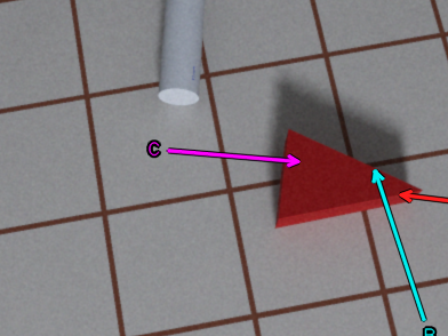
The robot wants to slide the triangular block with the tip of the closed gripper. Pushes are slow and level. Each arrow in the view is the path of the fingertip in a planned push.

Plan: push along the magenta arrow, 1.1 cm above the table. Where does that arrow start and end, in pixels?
From (169, 150) to (297, 161)

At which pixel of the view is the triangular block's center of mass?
(326, 184)

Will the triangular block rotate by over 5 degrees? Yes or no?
Yes
